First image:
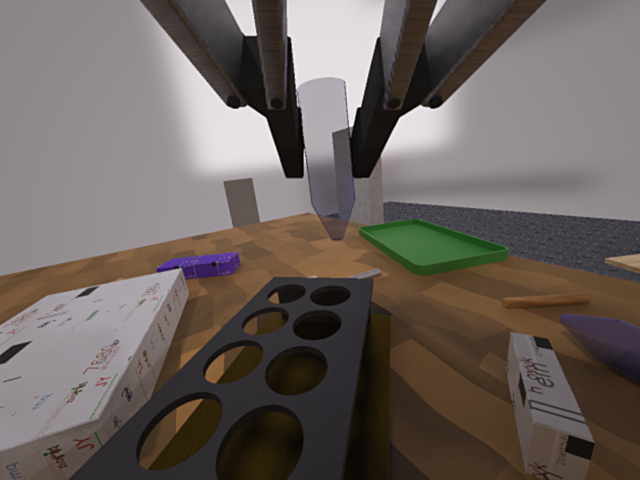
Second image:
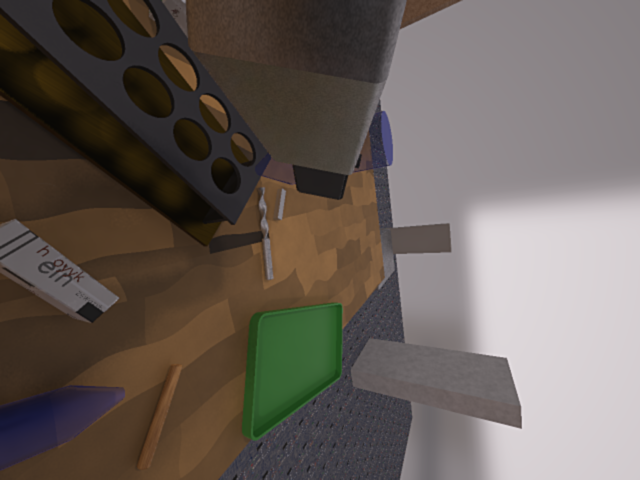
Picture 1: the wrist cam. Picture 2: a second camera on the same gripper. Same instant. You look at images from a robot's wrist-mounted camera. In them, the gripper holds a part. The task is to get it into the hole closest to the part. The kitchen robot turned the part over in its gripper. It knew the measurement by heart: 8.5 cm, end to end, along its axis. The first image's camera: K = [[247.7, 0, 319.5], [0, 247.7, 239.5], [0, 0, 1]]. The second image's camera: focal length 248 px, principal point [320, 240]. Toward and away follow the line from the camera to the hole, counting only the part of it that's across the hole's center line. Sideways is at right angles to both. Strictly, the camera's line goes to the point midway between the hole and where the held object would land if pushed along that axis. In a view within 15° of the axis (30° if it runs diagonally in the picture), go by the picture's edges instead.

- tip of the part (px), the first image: [337, 239]
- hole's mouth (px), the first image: [330, 294]
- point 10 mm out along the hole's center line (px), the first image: [328, 281]
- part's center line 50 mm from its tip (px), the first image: [328, 155]
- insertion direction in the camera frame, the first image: [0.11, 0.95, 0.28]
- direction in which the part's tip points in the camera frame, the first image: [0.12, 0.96, 0.24]
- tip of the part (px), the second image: [258, 170]
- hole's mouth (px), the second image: [226, 175]
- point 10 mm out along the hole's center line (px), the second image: [235, 173]
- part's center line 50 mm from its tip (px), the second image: [325, 154]
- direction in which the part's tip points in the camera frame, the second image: [-0.88, 0.06, 0.46]
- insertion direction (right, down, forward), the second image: [-0.87, 0.06, 0.49]
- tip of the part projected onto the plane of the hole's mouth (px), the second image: [217, 181]
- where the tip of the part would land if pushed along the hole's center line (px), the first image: [343, 298]

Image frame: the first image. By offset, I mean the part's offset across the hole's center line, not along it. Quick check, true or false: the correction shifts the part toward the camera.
False

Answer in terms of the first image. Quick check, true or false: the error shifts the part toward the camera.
True

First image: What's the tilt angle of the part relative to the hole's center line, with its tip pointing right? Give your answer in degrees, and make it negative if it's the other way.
+0.6

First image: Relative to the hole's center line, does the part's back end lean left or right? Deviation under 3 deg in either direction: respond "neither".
neither

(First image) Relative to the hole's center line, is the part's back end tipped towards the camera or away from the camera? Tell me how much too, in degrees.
away, 2.0 deg

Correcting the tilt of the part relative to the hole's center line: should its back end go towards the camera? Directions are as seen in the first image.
yes

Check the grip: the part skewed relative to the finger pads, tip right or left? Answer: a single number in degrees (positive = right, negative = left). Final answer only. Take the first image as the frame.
+6.7
